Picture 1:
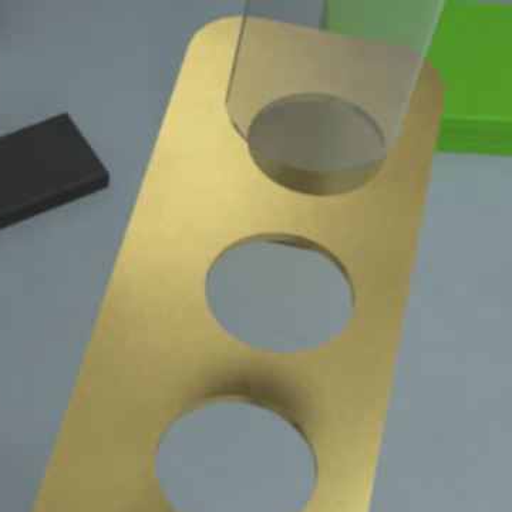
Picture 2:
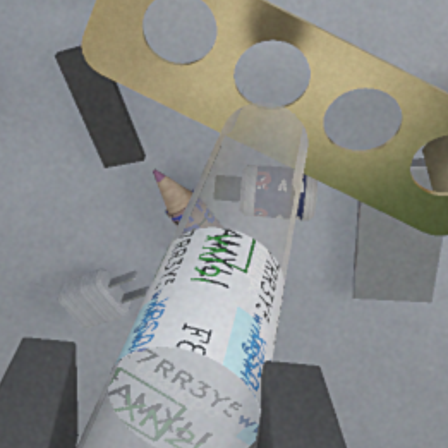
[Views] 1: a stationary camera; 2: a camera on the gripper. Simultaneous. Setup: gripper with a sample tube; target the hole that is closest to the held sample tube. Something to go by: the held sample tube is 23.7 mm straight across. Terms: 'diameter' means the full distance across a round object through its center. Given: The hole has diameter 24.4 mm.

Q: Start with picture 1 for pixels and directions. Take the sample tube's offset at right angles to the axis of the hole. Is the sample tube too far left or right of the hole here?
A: left

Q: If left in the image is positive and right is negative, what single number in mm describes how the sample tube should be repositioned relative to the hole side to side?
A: -1 mm

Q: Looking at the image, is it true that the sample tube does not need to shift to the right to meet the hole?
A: No

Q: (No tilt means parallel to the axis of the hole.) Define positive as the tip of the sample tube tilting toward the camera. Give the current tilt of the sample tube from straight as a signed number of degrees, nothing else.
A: 6

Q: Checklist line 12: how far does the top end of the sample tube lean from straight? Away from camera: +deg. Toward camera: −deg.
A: 6°

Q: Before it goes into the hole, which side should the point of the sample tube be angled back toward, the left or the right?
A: It should be angled back toward the right.
